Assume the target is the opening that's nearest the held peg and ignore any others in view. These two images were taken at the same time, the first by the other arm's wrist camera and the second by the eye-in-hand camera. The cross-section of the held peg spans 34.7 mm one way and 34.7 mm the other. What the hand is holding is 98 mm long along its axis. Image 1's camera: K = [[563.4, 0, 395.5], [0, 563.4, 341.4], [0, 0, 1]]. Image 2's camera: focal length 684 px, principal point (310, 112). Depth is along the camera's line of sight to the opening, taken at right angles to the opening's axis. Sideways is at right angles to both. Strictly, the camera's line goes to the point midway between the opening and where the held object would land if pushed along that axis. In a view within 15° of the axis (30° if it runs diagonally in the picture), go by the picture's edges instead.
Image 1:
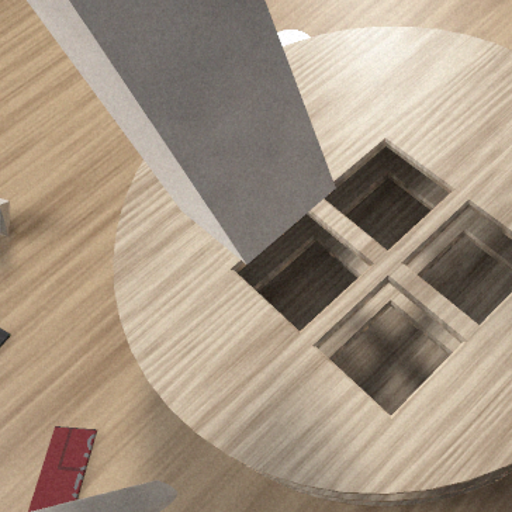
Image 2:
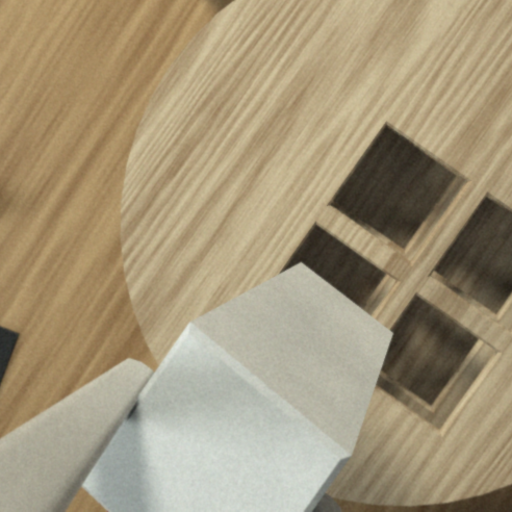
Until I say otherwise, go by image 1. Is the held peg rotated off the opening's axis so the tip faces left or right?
Right
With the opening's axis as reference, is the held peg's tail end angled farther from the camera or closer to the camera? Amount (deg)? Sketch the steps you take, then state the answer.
Tip at (258, 202)
50 mm back along its center line: (172, 47)
If it were straight, that would be at (198, 64)
The difference has a component of 29.1 px farther from the camera
At about 3.2 px/mm, that's 29.1 / 3.2 = 9.1 mm
Its tail end leans asin(9.1 / 50) = 10° that way, so its tip points closer to the camera
Answer: 10 degrees farther
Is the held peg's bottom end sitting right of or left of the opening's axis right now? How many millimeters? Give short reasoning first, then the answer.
Tip at (258, 202), opening at (302, 266)
Gap along the axis ≈ 43.4 mm
Pushed straight in, it lands at (288, 272)
Its miss has a component of 14.6 px left
Scale that way ≈ 2.69 px/mm
Offset = 14.6 / 2.69 = 5.4 mm
Answer: 5.4 mm left
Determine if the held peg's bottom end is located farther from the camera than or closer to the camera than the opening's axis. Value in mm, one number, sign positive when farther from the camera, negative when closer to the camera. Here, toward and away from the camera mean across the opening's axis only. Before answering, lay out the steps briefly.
Image 1: tip at (258, 202), opening at (302, 266)
Image 2: tip at (314, 342), opening at (328, 293)
Let g be the gap along the axis, d the offset away from image 1's camera, and s the offset to the right in image 1
s ≈ -5.4 mm
In image 1 it looks 22.4 mm out along the axis: 0.53 g + 0.85 d + 0.02 s = 22.4
In image 2 it looks 14.4 mm out along the axis: 0.26 g - 0.83 d - 0.5 s = 14.4
Solving: g = 43.3 mm, d = -0.5 mm
Answer: -0.5
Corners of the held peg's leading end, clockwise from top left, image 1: (188, 212), (266, 149), (331, 191), (249, 262)
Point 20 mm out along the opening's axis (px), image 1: (291, 237)
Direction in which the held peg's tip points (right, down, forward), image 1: [0.18, 0.49, 0.85]
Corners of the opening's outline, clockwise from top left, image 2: (316, 224), (397, 282), (340, 362), (259, 305)
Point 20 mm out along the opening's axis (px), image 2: (328, 309)
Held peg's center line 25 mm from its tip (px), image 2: (297, 362)
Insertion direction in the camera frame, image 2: [0.02, -0.01, 1.00]
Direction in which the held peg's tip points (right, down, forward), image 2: [0.19, 0.11, 0.98]
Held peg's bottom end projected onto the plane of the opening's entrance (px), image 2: (316, 302)
